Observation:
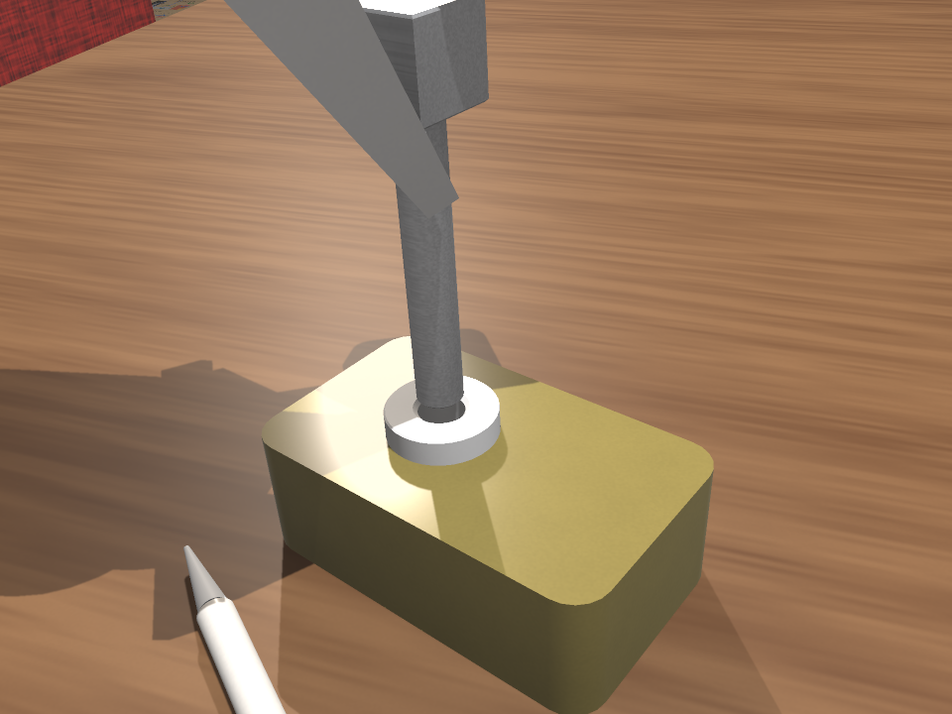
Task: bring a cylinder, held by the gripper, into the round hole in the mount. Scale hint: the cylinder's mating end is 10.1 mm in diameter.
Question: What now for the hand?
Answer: It's lined up and straight, so guide it straight in.
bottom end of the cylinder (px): [440, 395]
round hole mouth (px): [441, 406]
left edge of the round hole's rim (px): [417, 408]
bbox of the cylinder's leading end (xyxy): [418, 383, 461, 408]
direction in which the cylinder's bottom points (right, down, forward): [0.05, 0.84, 0.55]
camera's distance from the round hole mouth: 20.2 cm
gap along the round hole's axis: 3 mm
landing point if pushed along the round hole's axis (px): [441, 405]
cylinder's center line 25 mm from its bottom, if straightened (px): [431, 293]
